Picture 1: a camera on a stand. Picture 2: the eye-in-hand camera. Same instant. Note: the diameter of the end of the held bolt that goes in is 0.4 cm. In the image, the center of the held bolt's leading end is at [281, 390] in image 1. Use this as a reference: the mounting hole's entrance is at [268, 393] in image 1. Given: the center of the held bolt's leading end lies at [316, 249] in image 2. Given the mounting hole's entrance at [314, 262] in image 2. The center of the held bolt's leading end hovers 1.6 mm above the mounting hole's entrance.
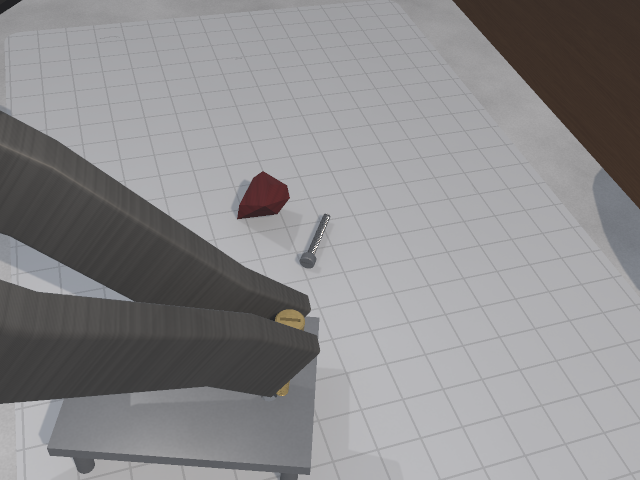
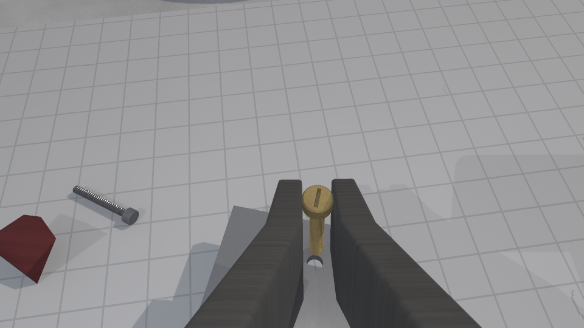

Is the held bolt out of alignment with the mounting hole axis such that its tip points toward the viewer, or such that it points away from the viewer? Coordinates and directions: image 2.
Toward
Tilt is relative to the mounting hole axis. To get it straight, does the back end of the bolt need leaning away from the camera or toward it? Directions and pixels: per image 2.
Toward the camera
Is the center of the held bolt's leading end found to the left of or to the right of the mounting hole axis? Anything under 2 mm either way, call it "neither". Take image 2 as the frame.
neither
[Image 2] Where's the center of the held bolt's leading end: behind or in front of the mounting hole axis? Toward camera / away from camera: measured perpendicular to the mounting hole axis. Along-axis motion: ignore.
Behind
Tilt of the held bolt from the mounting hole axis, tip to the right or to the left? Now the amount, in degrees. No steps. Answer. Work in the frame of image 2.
Right, 1°
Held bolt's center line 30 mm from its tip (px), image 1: [290, 322]
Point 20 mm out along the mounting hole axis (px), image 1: [270, 351]
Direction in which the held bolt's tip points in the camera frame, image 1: [-0.11, 0.72, 0.68]
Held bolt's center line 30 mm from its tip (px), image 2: [317, 199]
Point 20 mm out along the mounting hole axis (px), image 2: [316, 237]
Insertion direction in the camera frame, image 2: [0.01, 0.52, 0.85]
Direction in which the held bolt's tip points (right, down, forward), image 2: [0.03, 0.56, 0.83]
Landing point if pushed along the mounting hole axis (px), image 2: [316, 251]
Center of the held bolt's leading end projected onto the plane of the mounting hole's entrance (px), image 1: [281, 393]
